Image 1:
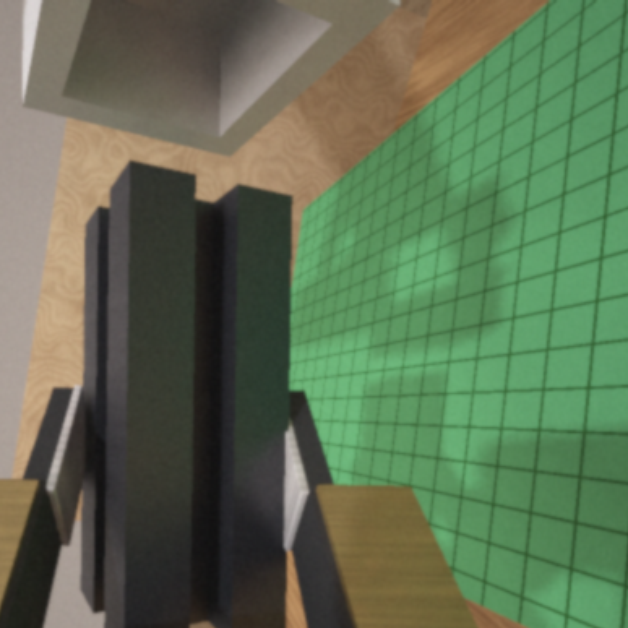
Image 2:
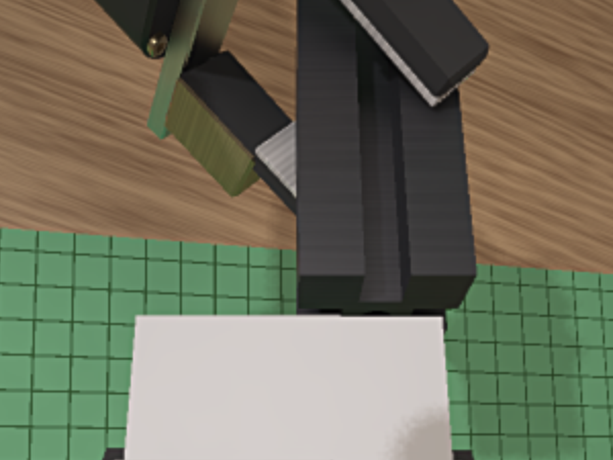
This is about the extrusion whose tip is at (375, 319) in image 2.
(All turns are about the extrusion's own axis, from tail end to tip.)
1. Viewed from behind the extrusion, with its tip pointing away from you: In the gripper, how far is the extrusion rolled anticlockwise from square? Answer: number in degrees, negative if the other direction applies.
-24.3
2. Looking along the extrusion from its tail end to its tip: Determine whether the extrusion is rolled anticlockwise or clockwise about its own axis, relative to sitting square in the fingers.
Clockwise
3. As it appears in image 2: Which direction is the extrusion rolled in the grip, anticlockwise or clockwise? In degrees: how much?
24.3° anticlockwise
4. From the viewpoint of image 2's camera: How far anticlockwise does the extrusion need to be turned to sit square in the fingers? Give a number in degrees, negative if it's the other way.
-24.3
